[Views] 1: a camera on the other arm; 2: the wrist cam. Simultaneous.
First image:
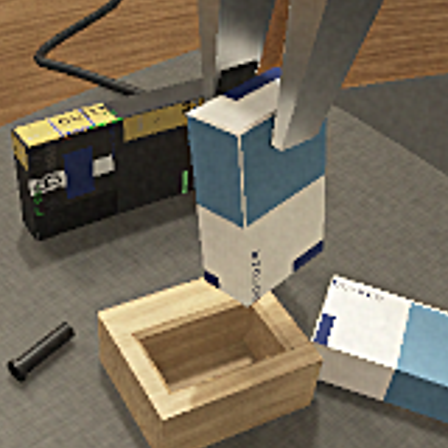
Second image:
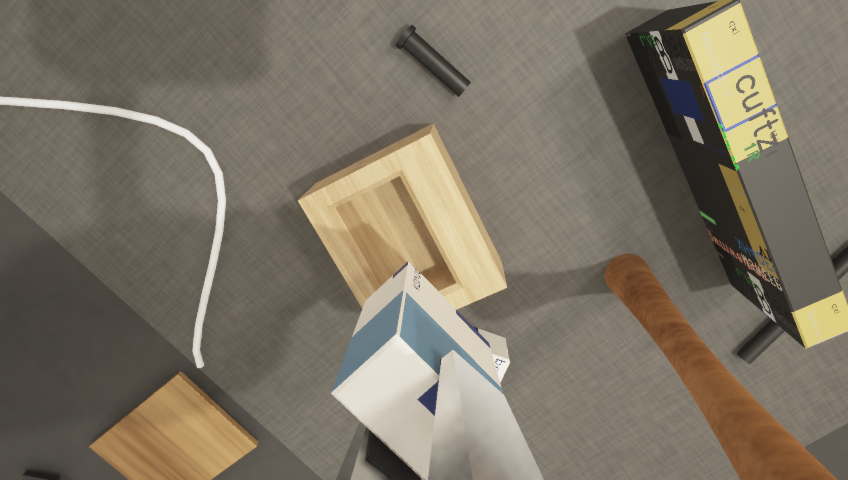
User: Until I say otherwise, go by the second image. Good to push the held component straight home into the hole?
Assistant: Not yet. Tilt the held component's back end 8.1° to the far side, pivoting on its tip. Twist it 16.8° clockwise, as seen from its back end. Move the held component 15.4 mm left and 14.3 mm to the near side. Then guide it straight in.
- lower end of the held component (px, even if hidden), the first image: (265, 266)
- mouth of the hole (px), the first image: (213, 340)
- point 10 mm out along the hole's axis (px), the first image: (215, 321)
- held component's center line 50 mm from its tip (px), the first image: (260, 144)
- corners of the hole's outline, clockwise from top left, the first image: (138, 335), (249, 297), (287, 346), (172, 388)
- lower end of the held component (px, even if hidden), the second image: (427, 321)
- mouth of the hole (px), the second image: (396, 248)
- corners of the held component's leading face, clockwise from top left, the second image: (369, 299), (408, 263), (485, 342), (446, 376)
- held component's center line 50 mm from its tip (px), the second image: (427, 390)
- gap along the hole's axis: 25.3 mm
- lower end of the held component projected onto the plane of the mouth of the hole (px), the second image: (430, 289)
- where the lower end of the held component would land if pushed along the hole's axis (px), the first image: (257, 316)
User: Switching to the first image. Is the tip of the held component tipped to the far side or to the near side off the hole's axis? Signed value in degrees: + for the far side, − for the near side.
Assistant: -1.1
